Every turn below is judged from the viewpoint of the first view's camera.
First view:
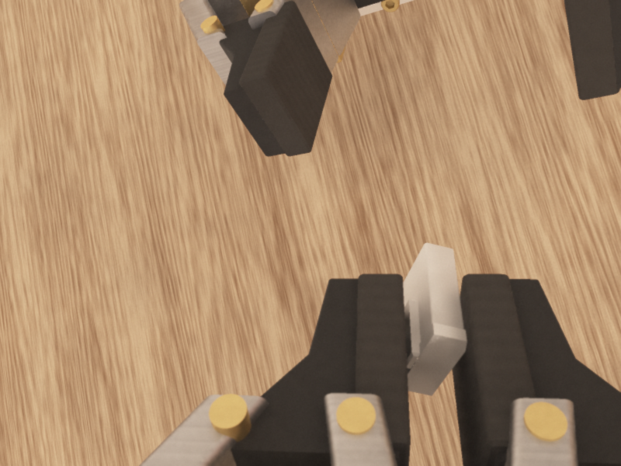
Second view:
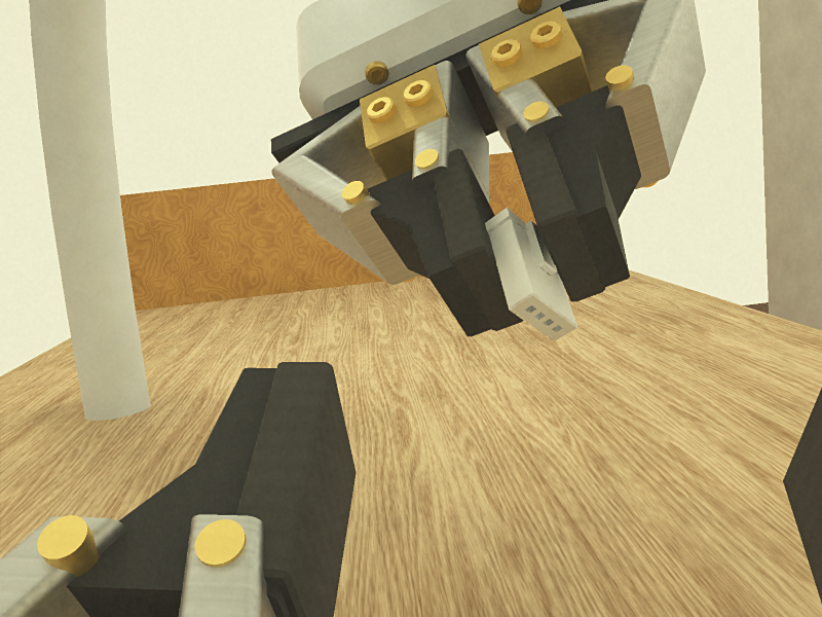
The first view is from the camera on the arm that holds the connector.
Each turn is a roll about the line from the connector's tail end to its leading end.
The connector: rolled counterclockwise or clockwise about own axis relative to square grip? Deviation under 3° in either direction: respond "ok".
clockwise

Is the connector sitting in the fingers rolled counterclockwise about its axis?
no
